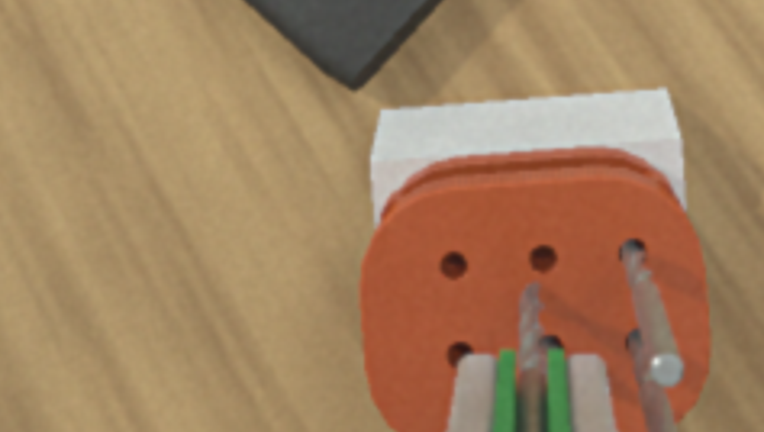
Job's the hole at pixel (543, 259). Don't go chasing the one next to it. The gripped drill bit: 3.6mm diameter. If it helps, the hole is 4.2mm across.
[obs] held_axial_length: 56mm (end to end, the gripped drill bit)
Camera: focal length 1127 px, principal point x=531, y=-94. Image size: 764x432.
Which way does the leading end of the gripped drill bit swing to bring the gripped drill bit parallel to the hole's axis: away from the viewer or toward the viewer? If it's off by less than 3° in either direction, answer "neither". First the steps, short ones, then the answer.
Leading end at x=531, y=292
30 mm back along its center line: x=531, y=377
If it were straight, that would be at x=531, y=377
The difference has a component of 0.0 px away from the viewer
At about 8.31 px/mm, that's 0.0 / 8.31 = 0.0 mm
Its rear end leans asin(0.0 / 30) = 0° that way
Final answer: neither
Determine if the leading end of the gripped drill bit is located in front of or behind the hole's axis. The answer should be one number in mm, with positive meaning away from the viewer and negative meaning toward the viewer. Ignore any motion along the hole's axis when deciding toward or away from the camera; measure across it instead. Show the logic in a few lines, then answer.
Leading end at x=531, y=292, hole at x=543, y=259
Gap along the axis ≈ 0.2 mm
Pushed straight in, it lands at x=531, y=291
Its miss has a component of 32.0 px away from the viewer
Scale that way ≈ 6.8 px/mm
Offset = 32.0 / 6.8 = 4.7 mm
Final answer: 4.7
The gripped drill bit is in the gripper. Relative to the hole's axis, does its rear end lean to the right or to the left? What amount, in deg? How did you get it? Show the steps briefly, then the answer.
Leading end at x=531, y=292
30 mm back along its center line: x=531, y=377
If it were straight, that would be at x=531, y=377
The difference has a component of 0.2 px to the right
At about 8.31 px/mm, that's 0.2 / 8.31 = 0.0 mm
Its rear end leans asin(0.0 / 30) = 0° that way
Final answer: 0°
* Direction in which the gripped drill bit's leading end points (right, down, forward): [0.00, 0.00, 1.00]
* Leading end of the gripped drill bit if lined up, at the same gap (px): x=543, y=260
